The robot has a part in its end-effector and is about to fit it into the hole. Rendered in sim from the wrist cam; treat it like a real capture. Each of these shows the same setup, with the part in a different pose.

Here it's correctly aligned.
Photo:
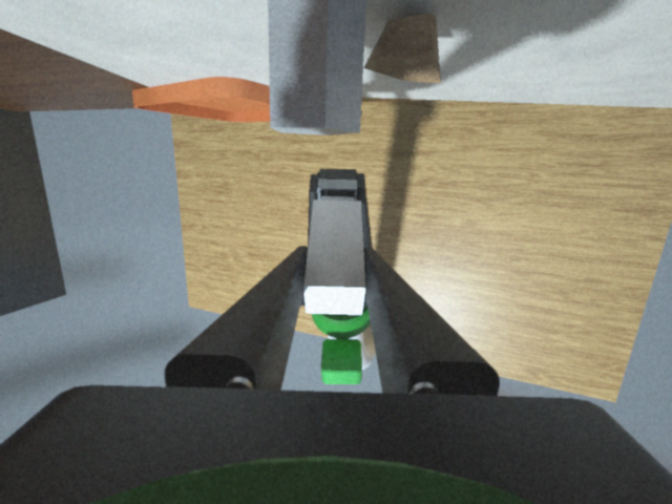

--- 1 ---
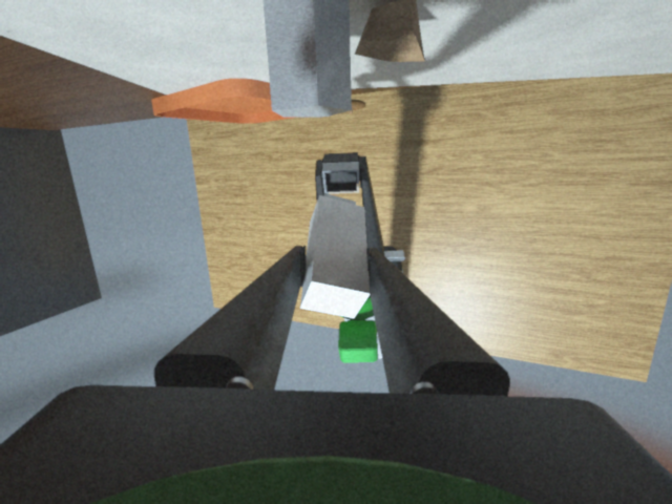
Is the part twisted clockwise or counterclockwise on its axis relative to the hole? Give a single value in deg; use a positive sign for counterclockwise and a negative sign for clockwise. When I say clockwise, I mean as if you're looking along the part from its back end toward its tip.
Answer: -21

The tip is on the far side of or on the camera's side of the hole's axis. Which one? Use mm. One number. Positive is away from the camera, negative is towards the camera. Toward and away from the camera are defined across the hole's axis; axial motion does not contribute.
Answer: -1.4

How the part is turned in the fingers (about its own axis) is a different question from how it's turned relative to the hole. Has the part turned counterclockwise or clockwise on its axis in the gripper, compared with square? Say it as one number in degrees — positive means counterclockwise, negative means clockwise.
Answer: -16

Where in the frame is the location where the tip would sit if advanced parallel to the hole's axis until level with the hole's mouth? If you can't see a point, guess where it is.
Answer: x=337, y=180

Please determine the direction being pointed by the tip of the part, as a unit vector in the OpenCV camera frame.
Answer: [0.02, -0.73, 0.69]

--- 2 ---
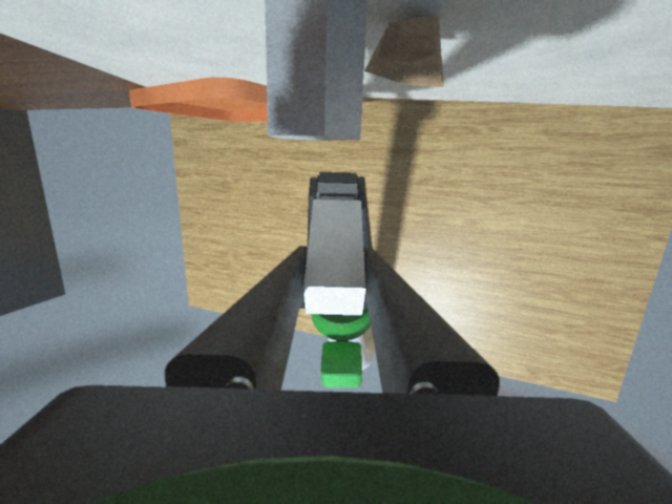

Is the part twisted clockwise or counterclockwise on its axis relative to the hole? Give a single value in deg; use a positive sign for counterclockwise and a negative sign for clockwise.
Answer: 0

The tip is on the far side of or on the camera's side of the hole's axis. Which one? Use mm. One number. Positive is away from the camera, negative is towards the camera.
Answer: 0.0

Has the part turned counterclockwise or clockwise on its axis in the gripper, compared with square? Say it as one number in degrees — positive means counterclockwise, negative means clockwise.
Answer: 0

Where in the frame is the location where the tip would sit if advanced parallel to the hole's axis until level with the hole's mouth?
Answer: x=336, y=205

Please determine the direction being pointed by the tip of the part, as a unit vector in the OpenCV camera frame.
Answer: [0.02, -0.73, 0.68]

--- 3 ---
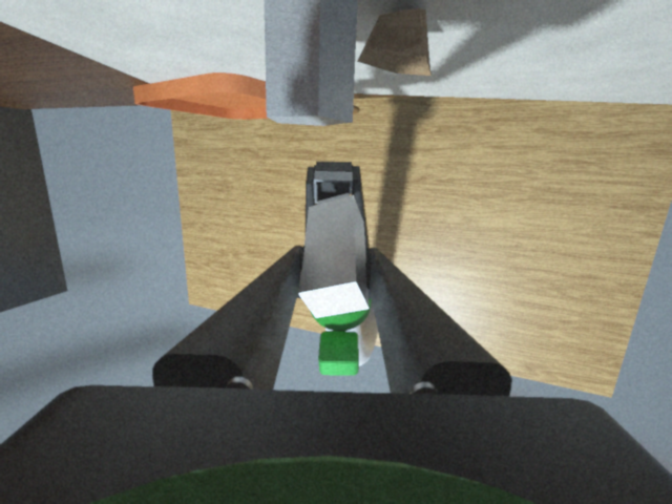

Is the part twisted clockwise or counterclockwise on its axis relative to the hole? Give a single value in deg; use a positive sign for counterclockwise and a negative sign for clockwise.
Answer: 20

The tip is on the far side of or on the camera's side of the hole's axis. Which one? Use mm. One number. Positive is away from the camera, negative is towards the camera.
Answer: 0.0

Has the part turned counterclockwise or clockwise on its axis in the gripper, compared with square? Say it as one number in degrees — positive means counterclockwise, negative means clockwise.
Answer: 20

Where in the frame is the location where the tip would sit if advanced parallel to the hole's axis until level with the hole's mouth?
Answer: x=337, y=192

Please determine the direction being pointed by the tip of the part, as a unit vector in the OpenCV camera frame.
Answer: [0.02, -0.73, 0.69]

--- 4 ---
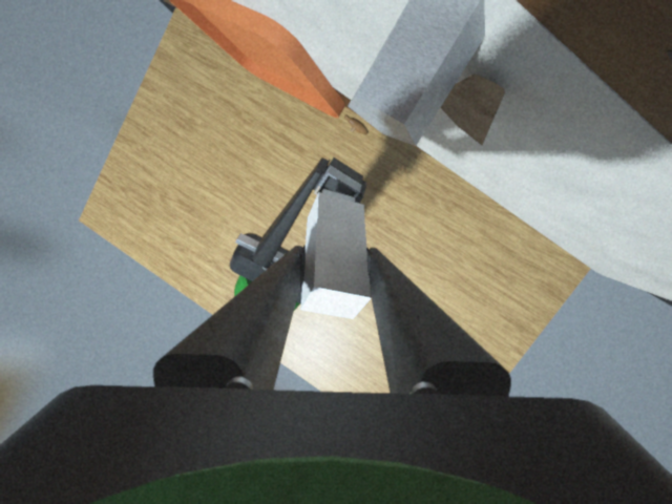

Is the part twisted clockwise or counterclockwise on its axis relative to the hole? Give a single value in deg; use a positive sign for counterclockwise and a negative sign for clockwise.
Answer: 10

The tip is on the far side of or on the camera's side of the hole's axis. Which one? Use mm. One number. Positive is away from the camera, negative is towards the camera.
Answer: -2.8

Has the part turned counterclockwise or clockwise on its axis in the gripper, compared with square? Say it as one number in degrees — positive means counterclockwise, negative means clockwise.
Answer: -19

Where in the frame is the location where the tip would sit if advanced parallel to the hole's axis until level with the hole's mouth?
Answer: x=338, y=189

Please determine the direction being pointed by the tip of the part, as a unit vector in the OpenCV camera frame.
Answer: [0.00, -0.78, 0.62]

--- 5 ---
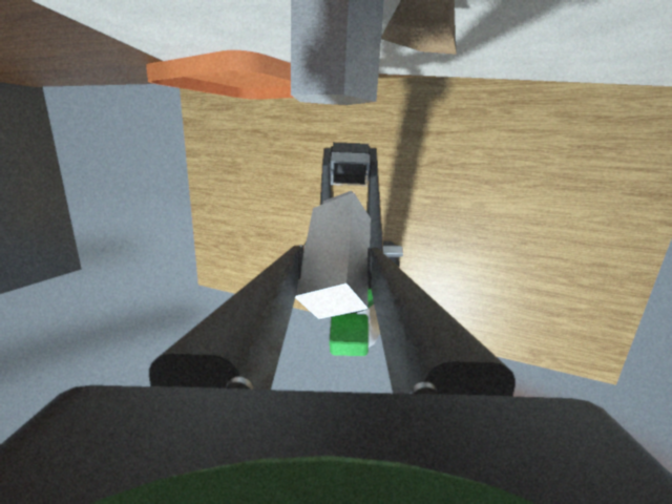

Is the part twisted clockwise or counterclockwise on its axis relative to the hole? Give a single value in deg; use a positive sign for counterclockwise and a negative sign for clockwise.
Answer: 30

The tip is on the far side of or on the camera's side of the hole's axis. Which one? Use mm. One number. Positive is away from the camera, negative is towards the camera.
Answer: 5.8

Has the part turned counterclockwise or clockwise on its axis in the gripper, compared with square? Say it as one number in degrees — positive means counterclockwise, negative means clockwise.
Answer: 30

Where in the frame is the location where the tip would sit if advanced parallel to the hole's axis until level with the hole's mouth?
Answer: x=344, y=180

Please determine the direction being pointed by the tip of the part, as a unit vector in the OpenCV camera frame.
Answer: [0.09, -0.75, 0.65]

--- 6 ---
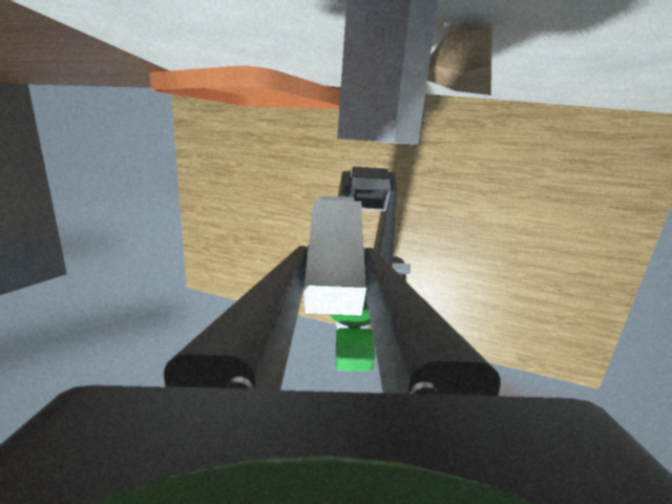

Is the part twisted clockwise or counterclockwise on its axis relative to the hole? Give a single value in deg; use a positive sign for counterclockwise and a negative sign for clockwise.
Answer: 1

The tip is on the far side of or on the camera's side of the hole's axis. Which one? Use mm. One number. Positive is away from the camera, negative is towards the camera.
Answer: -4.6

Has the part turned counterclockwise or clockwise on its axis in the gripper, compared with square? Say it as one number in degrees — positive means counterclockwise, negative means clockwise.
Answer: -1

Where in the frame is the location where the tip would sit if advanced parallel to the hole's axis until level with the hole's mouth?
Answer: x=337, y=195

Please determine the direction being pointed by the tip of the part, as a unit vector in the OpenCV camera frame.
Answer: [0.02, -0.73, 0.69]

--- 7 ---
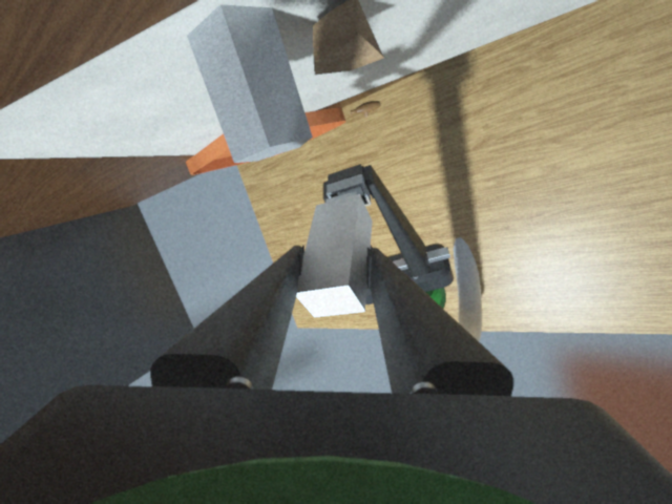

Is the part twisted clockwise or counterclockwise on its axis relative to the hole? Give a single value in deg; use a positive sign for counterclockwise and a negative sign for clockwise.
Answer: 2

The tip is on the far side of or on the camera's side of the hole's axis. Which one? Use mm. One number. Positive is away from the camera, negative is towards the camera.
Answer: -6.2

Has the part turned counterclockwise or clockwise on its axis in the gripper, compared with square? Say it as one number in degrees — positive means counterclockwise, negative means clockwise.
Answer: 25

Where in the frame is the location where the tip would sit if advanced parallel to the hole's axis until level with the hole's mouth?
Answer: x=346, y=191

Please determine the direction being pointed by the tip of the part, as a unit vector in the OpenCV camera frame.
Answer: [0.13, -0.75, 0.65]
